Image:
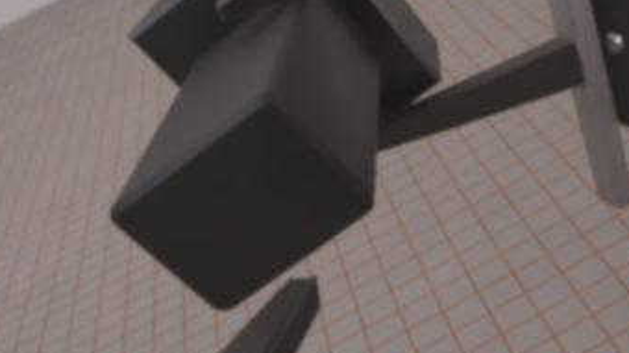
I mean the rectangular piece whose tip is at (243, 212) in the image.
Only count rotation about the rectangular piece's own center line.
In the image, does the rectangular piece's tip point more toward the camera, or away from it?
toward

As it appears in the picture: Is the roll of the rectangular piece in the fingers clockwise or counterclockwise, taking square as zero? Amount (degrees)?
counterclockwise, 20°

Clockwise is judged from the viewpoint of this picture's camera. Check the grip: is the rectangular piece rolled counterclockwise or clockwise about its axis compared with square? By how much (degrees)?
counterclockwise, 20°

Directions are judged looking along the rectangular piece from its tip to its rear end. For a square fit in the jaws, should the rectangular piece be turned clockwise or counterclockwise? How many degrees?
clockwise, 20°

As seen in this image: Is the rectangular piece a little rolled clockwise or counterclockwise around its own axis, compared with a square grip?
counterclockwise
